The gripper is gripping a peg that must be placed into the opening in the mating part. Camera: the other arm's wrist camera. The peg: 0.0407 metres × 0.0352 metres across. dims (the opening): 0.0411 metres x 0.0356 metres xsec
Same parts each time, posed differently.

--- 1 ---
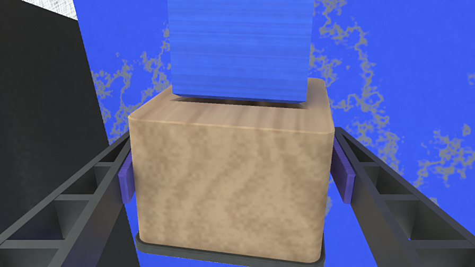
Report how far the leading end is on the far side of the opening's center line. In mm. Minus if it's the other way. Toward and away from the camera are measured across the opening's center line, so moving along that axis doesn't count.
0

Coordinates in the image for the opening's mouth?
[243, 94]

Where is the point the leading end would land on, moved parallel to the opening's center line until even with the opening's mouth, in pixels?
[243, 94]

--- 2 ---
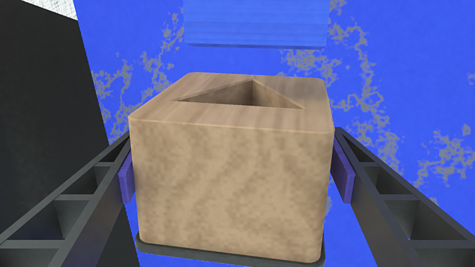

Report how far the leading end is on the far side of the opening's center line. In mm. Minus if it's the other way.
+1

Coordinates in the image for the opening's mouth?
[243, 94]

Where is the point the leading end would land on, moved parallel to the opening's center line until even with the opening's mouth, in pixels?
[254, 93]

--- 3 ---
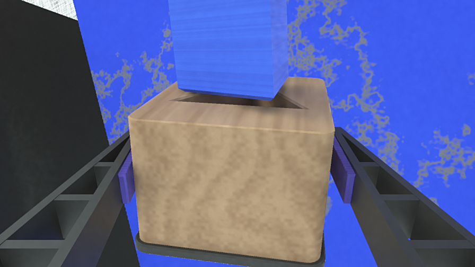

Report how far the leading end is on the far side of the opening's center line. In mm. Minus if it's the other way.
-3

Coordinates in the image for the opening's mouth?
[243, 94]

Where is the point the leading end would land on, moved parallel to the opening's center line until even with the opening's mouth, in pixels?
[245, 96]

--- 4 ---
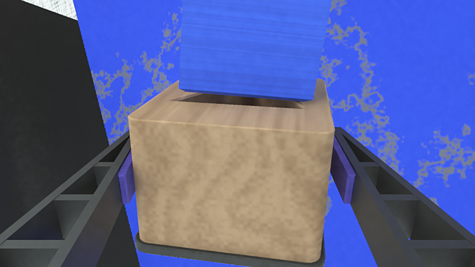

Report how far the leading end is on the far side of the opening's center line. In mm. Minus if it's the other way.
0

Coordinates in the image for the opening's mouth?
[243, 94]

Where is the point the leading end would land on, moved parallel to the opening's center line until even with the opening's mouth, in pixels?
[243, 94]

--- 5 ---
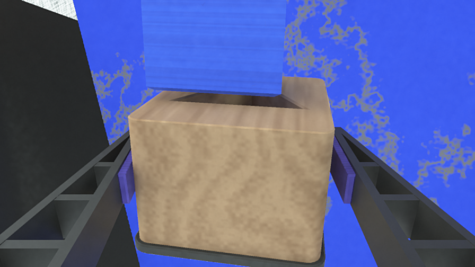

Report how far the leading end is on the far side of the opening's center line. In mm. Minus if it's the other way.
-2

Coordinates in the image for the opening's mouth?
[243, 94]

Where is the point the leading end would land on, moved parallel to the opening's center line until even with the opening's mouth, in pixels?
[220, 95]

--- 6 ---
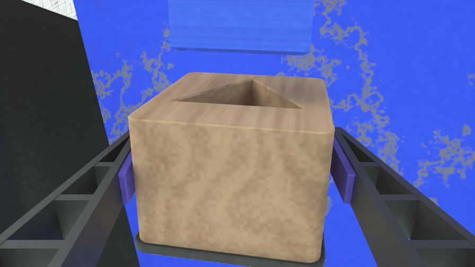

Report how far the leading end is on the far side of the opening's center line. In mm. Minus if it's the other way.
0

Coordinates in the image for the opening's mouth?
[243, 94]

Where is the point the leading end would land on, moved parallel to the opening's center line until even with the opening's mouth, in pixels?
[243, 94]

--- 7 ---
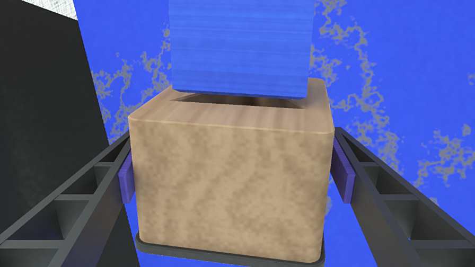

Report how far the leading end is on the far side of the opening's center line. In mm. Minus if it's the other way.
0

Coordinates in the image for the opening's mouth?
[243, 94]

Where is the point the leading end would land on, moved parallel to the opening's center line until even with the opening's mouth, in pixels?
[243, 94]

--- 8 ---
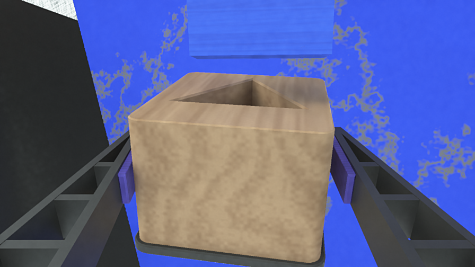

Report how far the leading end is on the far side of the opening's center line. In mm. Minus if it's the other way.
-1

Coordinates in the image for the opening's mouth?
[243, 94]

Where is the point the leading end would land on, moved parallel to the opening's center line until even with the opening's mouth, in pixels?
[260, 95]
